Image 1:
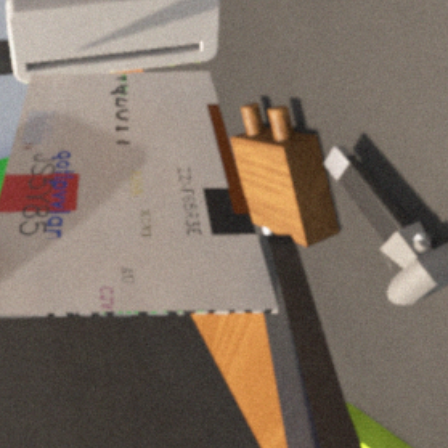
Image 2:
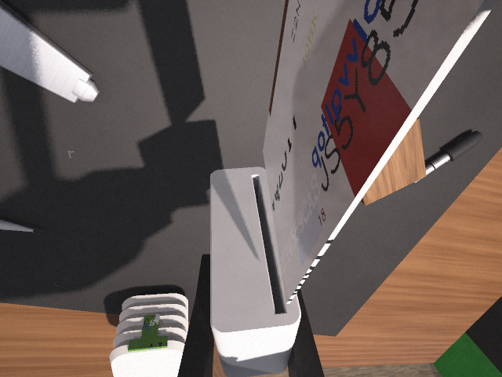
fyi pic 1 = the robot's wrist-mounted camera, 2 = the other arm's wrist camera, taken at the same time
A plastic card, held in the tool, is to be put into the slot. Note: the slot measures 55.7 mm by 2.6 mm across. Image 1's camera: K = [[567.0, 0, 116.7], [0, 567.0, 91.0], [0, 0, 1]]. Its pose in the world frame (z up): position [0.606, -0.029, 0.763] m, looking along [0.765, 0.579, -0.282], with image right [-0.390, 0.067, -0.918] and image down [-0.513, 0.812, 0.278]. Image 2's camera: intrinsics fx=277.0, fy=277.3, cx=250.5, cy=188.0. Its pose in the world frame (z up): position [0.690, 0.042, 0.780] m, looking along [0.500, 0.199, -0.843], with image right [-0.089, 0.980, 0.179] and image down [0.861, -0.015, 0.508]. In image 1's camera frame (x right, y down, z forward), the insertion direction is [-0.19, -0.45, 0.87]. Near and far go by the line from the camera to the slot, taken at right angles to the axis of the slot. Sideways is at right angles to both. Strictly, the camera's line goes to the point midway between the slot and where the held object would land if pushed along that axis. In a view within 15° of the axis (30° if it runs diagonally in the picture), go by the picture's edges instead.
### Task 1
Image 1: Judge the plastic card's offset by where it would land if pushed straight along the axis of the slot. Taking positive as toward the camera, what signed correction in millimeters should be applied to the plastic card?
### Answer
+2.2 mm
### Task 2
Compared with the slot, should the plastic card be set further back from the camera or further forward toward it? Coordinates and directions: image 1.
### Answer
Further forward
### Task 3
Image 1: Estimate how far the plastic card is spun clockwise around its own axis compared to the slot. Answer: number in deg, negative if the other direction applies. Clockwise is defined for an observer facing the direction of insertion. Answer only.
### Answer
1
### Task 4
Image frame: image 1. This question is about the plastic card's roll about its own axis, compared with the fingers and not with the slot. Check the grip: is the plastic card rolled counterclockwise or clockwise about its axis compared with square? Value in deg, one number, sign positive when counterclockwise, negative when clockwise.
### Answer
1
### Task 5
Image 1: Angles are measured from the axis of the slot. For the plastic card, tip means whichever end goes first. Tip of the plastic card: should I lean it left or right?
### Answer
Left.
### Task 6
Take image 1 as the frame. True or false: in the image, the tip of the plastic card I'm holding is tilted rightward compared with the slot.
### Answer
True
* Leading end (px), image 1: (120, 73)
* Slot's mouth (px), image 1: (116, 56)
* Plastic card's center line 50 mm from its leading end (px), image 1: (121, 180)
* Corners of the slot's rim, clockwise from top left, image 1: (26, 63), (201, 43), (201, 50), (27, 71)
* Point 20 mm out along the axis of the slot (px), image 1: (129, 84)
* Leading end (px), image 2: (273, 213)
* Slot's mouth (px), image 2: (265, 228)
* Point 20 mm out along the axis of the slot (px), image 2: (267, 183)
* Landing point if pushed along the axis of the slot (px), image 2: (272, 228)
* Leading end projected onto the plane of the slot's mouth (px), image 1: (115, 64)
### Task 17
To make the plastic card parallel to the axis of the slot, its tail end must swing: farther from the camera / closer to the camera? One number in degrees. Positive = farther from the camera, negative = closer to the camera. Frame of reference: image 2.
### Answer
10
